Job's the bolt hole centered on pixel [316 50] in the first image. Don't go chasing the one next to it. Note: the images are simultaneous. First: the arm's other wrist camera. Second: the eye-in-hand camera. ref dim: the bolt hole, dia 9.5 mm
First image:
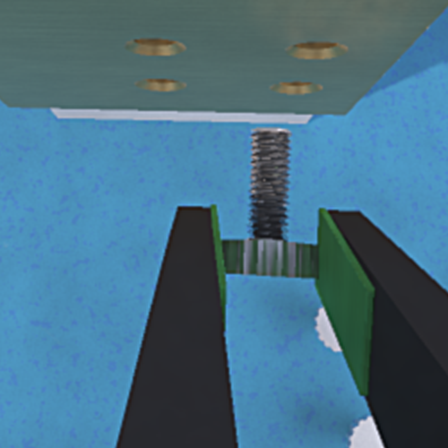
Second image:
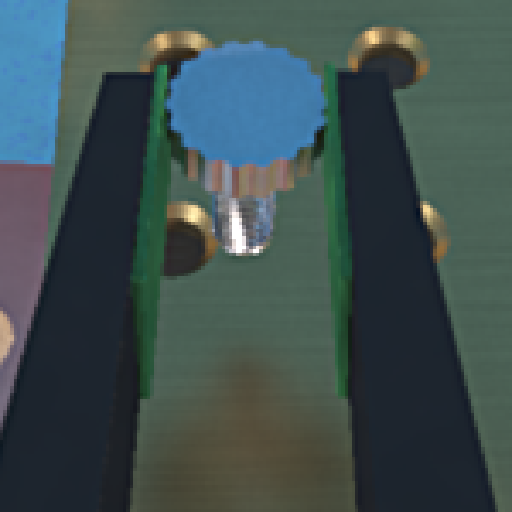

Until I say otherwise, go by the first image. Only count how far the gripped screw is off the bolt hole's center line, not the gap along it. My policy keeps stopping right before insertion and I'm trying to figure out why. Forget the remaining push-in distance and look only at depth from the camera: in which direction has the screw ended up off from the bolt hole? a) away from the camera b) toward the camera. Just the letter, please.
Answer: b

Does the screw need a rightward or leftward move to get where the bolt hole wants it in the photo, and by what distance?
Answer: Rightward, 8.8 mm

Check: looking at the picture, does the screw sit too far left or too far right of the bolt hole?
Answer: Too far left

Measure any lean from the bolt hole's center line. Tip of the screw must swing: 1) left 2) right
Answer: 1

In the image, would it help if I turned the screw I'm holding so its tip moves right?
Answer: No

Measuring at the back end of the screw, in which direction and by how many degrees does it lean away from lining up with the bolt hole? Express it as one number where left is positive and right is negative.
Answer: +2°
